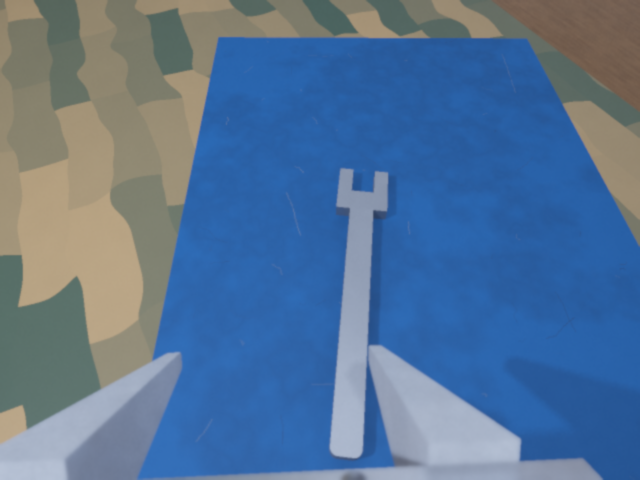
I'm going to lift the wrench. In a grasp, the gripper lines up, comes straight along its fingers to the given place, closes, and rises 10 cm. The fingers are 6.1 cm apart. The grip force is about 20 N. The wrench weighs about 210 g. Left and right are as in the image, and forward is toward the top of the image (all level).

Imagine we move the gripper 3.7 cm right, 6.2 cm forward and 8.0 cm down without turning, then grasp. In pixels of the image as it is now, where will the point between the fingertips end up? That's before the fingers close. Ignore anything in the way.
[358, 298]

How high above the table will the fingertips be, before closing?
0.6 cm

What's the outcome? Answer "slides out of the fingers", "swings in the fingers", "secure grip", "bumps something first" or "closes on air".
secure grip
